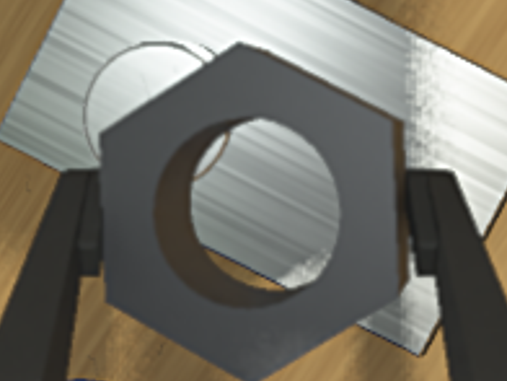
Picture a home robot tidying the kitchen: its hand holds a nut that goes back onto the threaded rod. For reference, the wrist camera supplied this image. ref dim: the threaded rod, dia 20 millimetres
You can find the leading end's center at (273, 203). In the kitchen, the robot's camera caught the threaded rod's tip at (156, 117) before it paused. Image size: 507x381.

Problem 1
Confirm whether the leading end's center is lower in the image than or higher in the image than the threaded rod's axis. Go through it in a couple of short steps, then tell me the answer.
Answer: Leading end at (273, 203), threaded rod at (156, 117)
Gap along the axis ≈ 11.6 mm
Pushed straight on, it lands at (272, 192)
Its miss has a component of 75.3 px toward the bottom of the picture
Scale that way ≈ 7.77 px/mm
Offset = 75.3 / 7.77 = 9.7 mm
Final answer: lower
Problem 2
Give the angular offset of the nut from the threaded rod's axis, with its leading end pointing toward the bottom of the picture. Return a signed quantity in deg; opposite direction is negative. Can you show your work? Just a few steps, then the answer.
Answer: Leading end at (273, 203)
10 mm back along its center line: (257, 209)
If it were straight, that would be at (274, 214)
The difference has a component of 5.3 px toward the top of the picture
At about 8.88 px/mm, that's 5.3 / 8.88 = 0.6 mm
Its back end leans asin(0.6 / 10) = 3° that way, so its leading end points toward the bottom of the picture
Final answer: 3
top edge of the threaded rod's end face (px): (156, 46)
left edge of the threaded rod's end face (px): (86, 117)
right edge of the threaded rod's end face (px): (227, 117)
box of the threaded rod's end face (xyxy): [86, 46, 227, 187]
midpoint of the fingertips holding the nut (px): (257, 182)
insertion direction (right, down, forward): [0.00, -0.06, 1.00]
